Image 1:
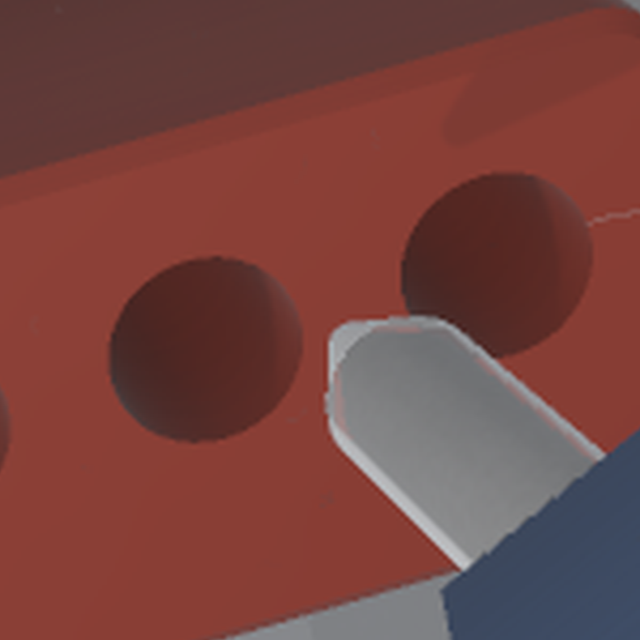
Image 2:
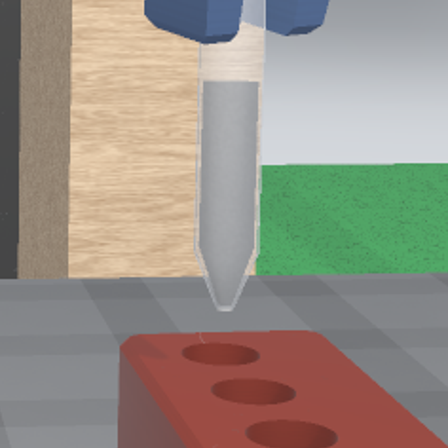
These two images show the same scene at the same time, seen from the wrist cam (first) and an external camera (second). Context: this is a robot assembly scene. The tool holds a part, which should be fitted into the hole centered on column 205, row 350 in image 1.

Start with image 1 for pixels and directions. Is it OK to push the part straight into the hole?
Not yet. Swing the part's back end 5° left, pivoting on its tip. Shift the part 6 mm left and 5 mm down in the image. Then guide it straight in.
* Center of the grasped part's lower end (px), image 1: [348, 341]
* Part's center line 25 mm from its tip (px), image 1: [518, 499]
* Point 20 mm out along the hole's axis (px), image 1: [291, 471]
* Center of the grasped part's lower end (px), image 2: [224, 309]
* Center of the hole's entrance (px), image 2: [253, 391]
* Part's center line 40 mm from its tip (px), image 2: [231, 54]
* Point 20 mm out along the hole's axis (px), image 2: [258, 265]
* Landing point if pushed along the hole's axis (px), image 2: [222, 378]
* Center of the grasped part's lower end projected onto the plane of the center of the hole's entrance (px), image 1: [297, 279]

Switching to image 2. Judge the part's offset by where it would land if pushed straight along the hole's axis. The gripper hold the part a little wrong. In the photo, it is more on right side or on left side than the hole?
Left side
